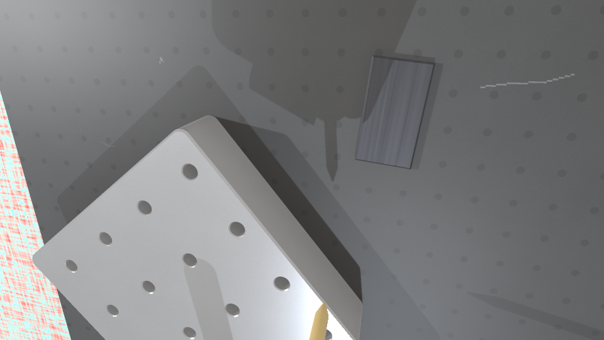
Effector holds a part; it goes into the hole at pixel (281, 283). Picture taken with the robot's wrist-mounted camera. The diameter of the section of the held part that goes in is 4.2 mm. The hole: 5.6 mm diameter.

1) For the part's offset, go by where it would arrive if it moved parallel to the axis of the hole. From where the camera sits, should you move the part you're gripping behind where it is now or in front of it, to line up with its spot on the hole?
Behind

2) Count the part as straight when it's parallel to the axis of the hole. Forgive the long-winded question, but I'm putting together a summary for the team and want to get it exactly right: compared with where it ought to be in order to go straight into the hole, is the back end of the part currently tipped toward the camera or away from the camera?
Toward

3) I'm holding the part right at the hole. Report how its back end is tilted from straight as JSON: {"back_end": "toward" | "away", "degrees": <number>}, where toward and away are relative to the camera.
{"back_end": "toward", "degrees": 3}

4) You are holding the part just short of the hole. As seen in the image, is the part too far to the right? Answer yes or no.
Yes

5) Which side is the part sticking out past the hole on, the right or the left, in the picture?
right
